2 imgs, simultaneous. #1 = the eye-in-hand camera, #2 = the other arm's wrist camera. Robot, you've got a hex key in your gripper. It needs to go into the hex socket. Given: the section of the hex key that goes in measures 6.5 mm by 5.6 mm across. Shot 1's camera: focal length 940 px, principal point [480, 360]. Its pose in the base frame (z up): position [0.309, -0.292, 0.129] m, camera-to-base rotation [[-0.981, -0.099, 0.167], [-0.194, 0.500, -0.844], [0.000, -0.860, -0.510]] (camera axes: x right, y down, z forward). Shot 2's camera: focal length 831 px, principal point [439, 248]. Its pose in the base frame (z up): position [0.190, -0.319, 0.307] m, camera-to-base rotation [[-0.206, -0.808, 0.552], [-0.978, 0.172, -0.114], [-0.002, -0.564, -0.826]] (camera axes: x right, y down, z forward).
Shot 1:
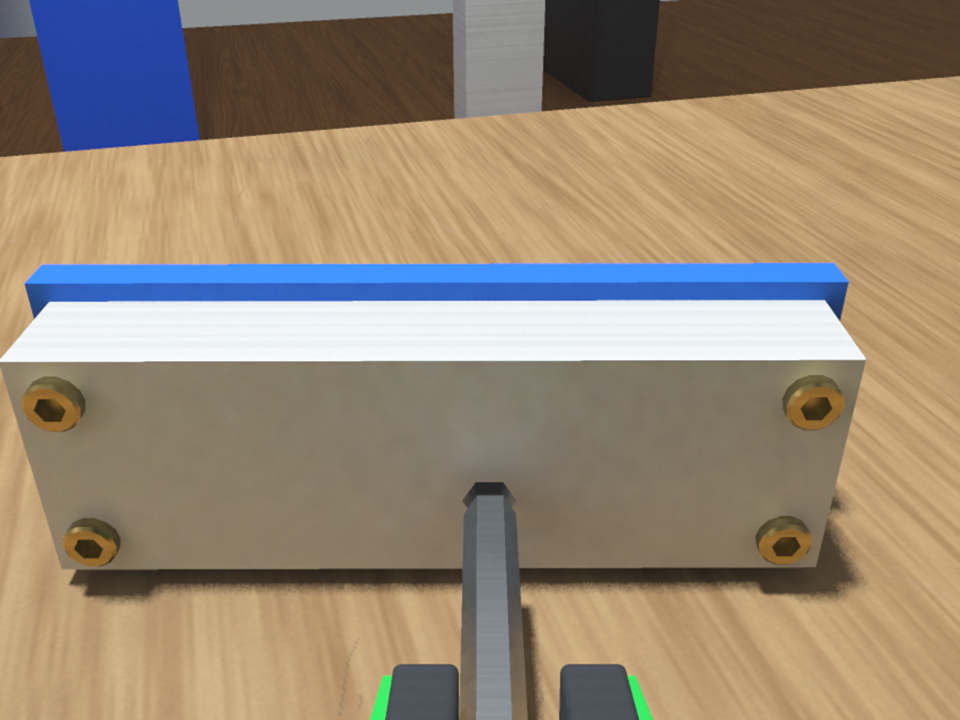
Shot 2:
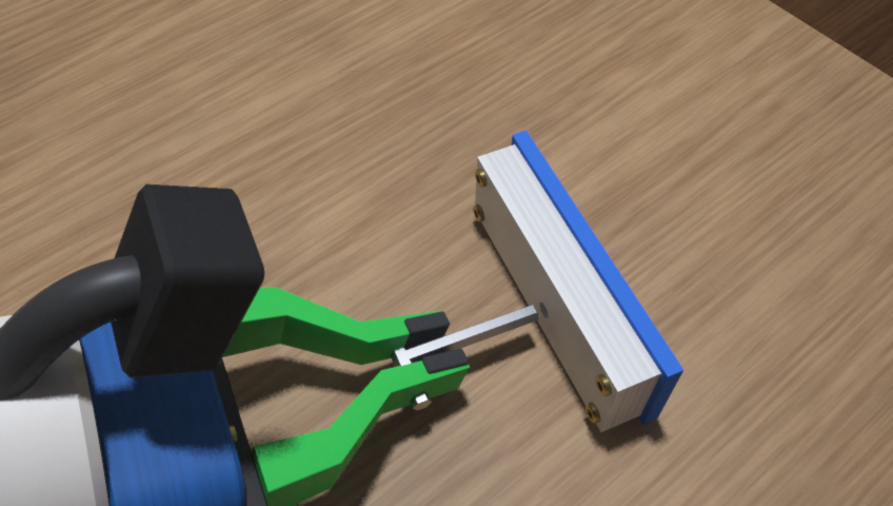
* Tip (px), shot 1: [489, 512]
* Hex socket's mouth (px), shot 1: [489, 500]
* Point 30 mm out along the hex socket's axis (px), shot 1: [493, 690]
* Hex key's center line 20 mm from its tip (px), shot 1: [491, 628]
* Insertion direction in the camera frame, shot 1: [0.00, -0.51, 0.86]
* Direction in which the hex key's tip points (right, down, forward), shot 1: [0.00, -0.47, 0.88]
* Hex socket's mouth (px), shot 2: [543, 310]
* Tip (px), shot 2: [534, 312]
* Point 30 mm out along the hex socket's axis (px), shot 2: [466, 340]
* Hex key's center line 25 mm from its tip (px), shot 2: [469, 335]
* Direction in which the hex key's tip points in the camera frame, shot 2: [0.92, -0.30, 0.25]
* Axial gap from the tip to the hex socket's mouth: 3.7 mm
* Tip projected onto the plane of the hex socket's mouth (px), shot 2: [544, 308]
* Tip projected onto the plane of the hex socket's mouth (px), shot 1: [489, 493]

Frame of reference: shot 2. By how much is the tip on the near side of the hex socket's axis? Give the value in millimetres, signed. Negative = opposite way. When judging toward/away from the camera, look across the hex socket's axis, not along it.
1.2

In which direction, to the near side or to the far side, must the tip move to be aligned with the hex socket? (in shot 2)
Far side

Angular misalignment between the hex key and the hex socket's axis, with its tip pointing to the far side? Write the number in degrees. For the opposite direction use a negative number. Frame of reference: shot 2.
2

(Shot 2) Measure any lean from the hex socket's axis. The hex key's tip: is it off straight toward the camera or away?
Away, by 2°.

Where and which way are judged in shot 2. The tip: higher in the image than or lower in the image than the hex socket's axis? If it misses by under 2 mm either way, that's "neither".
neither

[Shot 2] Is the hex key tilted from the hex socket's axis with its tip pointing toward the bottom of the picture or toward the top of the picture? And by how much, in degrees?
Down, 1°

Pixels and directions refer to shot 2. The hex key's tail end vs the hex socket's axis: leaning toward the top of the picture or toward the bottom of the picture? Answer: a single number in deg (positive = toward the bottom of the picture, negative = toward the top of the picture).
-1
